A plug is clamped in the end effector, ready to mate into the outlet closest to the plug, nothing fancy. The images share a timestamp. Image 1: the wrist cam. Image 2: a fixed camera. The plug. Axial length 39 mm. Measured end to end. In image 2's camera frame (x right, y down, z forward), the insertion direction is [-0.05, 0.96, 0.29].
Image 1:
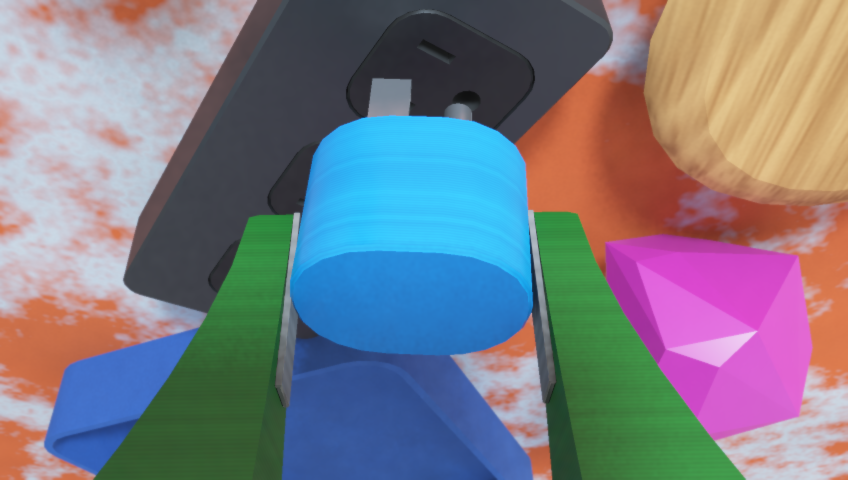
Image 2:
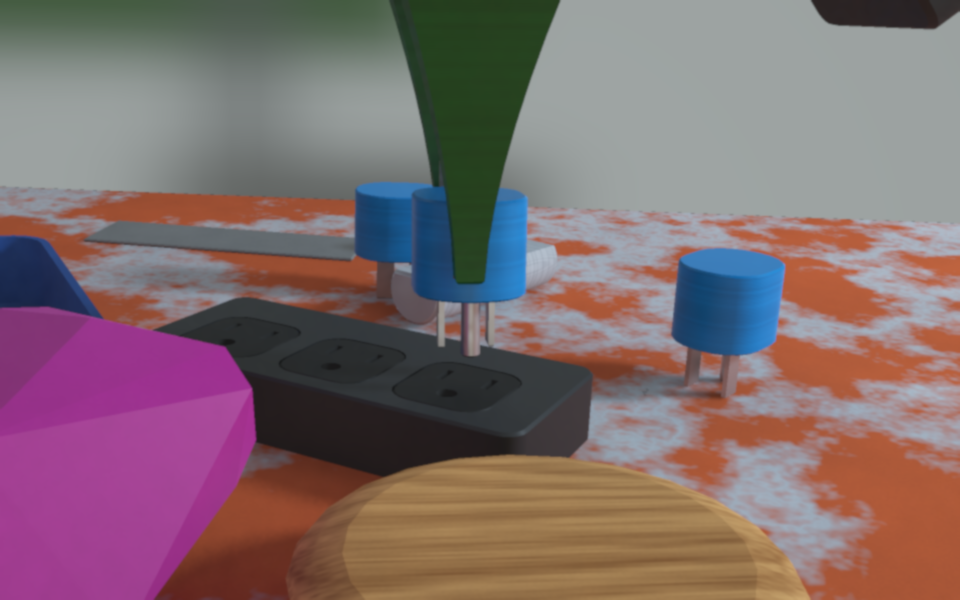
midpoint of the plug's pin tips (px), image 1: [423, 110]
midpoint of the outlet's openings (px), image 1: [440, 88]
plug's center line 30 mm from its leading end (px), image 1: [414, 253]
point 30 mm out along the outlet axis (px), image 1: [451, 216]
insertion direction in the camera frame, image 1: [-0.05, -0.78, 0.62]
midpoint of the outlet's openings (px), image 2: [457, 385]
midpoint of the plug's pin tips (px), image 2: [467, 349]
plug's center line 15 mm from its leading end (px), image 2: [467, 291]
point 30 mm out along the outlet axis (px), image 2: [462, 270]
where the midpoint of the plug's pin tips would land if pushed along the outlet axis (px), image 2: [465, 380]
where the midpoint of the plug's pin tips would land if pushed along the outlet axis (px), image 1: [421, 78]
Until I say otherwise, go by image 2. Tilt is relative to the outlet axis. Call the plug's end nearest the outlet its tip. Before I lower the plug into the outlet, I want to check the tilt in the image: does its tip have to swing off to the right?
No
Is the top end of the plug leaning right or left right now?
Left
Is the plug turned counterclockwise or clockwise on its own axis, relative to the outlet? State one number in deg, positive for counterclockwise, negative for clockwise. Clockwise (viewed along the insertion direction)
33.4
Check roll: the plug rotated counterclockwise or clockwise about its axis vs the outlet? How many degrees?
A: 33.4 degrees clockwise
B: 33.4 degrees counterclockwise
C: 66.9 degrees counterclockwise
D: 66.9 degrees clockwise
B
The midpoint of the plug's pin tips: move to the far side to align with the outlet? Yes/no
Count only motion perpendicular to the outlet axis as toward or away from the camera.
no
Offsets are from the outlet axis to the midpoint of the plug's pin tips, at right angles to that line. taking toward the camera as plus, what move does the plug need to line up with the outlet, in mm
+3.7 mm
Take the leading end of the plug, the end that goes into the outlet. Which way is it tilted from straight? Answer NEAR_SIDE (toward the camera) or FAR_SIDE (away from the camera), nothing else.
NEAR_SIDE
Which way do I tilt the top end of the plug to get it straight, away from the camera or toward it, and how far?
Toward the camera, 5.1 degrees
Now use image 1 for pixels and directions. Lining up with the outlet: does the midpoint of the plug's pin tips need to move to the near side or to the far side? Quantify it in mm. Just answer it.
far side, 2.7 mm
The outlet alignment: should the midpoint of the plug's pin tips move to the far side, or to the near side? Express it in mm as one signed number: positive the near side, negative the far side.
-2.7
